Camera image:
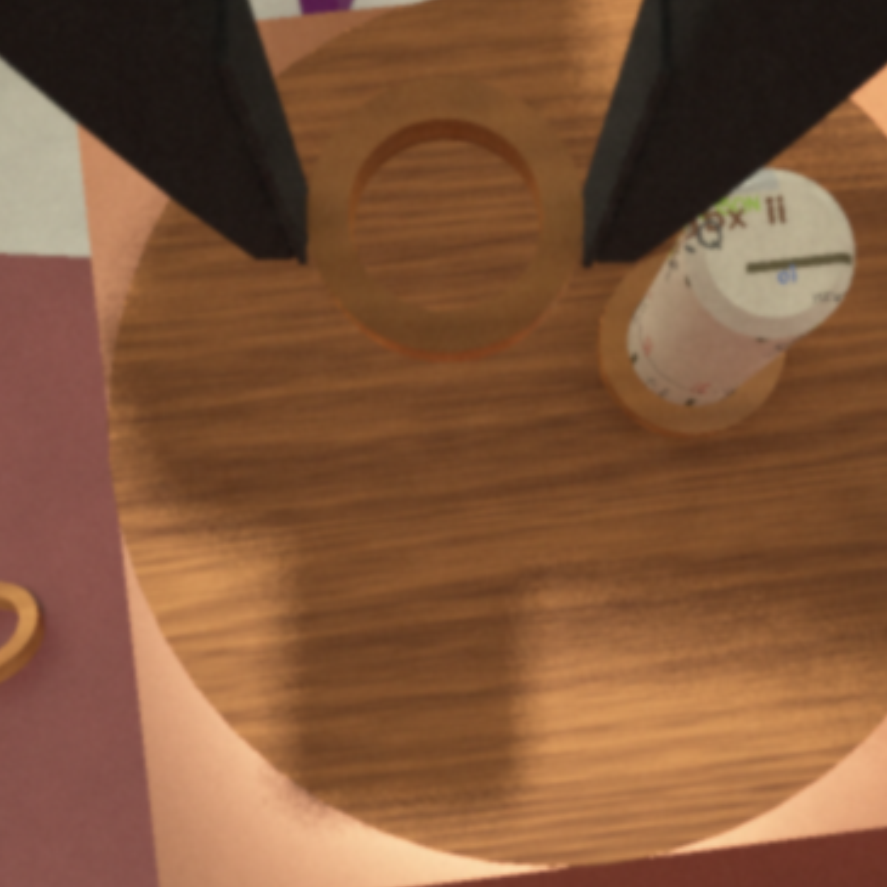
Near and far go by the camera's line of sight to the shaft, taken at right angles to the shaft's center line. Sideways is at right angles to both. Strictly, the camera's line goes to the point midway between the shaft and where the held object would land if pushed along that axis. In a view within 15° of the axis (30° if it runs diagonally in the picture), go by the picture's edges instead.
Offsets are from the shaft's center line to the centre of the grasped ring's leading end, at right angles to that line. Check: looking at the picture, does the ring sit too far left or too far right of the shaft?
Too far left
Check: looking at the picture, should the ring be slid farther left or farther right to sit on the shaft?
Farther right
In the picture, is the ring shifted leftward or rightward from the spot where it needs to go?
It's shifted leftward.
